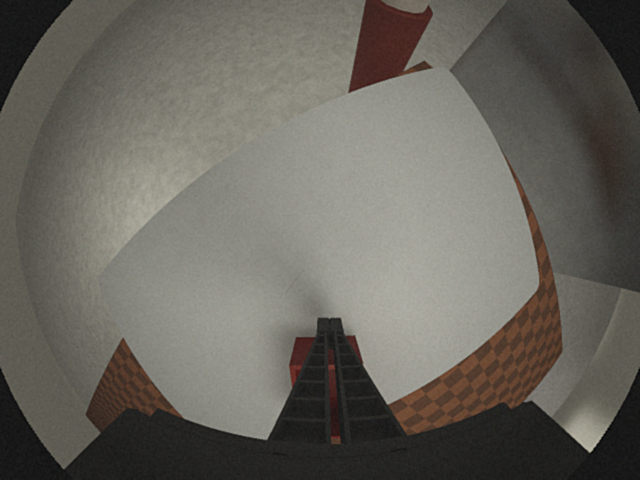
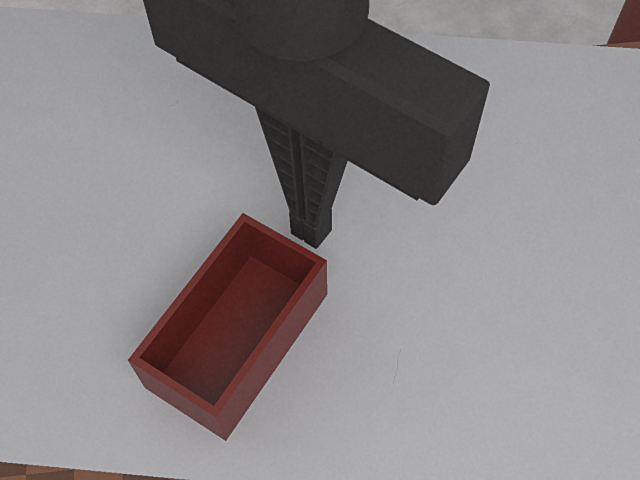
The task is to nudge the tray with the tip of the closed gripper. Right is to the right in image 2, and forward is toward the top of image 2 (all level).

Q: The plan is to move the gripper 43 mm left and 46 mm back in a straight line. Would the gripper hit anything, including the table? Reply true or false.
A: true
